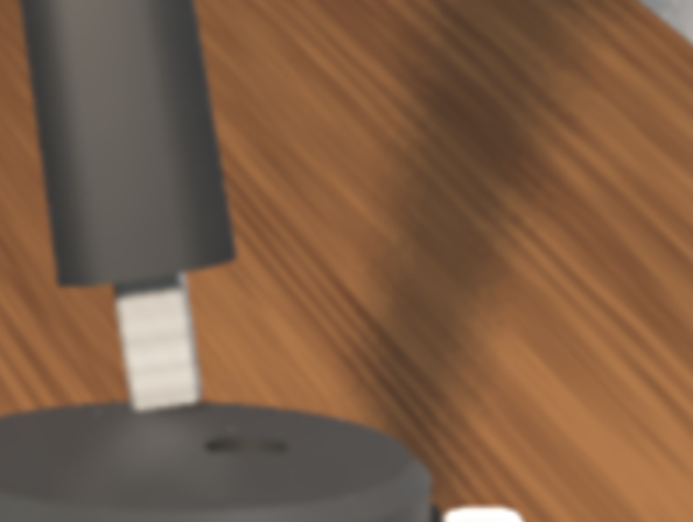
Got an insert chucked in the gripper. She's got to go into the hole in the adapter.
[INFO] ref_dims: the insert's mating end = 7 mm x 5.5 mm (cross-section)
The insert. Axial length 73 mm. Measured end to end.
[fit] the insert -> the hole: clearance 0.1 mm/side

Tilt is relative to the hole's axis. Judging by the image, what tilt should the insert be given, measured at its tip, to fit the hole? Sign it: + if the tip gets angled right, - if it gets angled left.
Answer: -9°
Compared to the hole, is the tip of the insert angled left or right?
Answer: Right.
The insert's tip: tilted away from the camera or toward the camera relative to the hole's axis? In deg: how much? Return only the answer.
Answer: away, 1 degree
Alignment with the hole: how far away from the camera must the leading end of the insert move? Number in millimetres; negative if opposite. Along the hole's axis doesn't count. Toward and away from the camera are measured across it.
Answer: -16
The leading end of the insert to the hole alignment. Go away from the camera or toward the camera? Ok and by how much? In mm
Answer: toward, 16 mm
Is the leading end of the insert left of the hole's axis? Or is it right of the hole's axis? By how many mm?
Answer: left, 7 mm
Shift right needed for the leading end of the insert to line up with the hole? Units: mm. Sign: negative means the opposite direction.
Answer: 7
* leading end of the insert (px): [166, 401]
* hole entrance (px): [246, 446]
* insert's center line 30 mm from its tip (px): [118, 79]
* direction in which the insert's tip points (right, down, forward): [0.15, 0.94, 0.30]
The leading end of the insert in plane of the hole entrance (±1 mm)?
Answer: yes
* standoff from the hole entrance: 1 mm
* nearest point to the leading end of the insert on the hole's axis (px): [246, 439]
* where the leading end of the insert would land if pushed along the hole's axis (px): [166, 408]
